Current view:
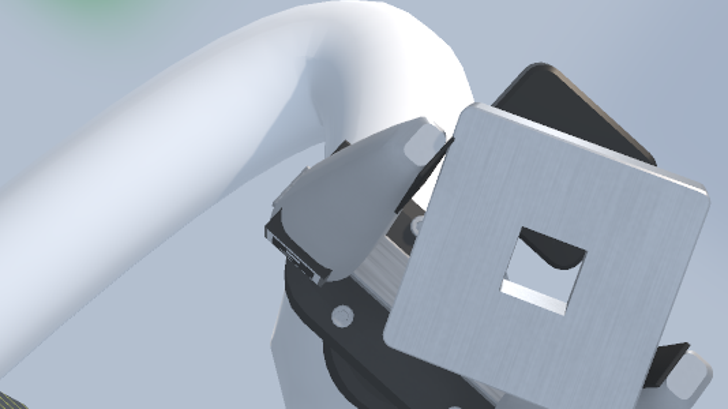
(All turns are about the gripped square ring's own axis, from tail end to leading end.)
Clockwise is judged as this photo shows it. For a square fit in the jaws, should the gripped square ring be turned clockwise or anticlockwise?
clockwise
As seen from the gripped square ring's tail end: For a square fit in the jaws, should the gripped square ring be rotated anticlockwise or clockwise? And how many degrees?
anticlockwise, 21°
